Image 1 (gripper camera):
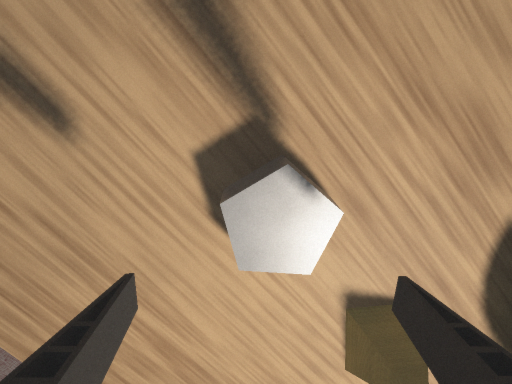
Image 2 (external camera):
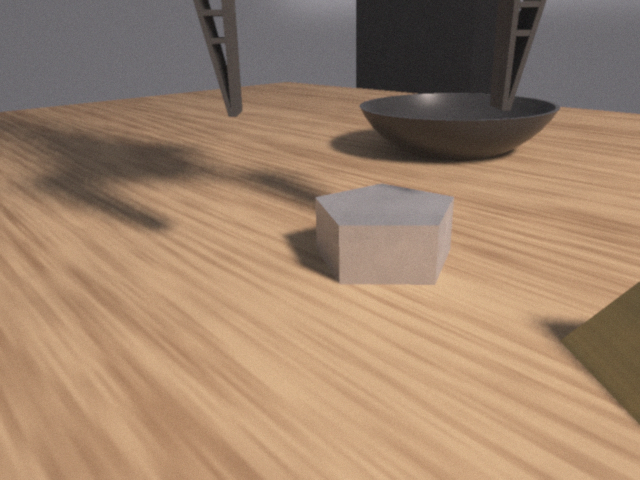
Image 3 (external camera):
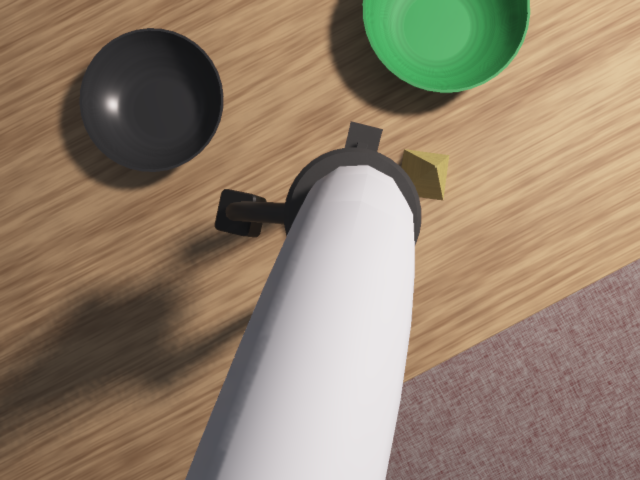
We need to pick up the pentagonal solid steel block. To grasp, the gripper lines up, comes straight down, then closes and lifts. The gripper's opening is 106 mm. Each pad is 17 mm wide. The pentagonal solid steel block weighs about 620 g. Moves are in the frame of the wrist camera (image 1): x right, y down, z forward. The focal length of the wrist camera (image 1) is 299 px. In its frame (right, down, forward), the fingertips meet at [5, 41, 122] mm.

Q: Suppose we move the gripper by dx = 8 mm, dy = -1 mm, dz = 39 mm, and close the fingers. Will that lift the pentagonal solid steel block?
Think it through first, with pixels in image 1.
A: Open fingertips: [181, 265] and [377, 267]
Their height above the table: 34 mm
Way in: clear.
Between the pads: nothing. They close 7 mm short of it.
Answer: No.
